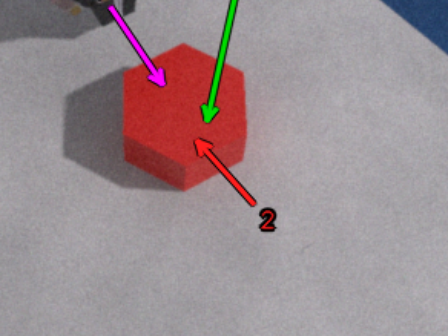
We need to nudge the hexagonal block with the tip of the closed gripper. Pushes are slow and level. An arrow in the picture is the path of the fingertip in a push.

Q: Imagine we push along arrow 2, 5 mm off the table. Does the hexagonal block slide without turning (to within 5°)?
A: Yes.
